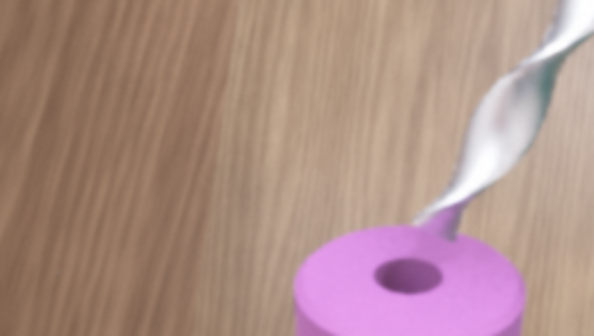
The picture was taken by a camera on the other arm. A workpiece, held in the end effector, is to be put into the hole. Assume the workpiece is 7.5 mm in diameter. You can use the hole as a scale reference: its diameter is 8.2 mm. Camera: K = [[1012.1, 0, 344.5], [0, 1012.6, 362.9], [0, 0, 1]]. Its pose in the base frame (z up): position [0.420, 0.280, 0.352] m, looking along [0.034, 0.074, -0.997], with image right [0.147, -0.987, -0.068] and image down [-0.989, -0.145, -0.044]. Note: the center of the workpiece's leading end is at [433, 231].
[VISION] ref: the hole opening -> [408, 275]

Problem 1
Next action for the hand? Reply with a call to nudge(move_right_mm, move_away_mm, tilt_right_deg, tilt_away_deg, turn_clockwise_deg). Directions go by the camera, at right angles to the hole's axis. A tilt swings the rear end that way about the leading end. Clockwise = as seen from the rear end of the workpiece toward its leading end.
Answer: nudge(-2.7, -1.7, -30, -15, 0)
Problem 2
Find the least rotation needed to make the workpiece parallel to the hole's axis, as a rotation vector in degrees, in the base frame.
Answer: [-18, -15, 24]
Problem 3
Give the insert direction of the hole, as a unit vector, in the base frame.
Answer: [-0.78, -0.07, -0.62]
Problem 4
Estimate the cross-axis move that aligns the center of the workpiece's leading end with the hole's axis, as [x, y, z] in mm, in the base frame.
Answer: [-1.3, 2.5, 1.3]
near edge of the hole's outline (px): [406, 294]
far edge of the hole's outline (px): [409, 258]
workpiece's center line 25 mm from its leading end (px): [563, 36]
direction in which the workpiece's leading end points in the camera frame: [-0.52, 0.78, 0.35]
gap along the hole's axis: 0.5 cm
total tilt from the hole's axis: 33°
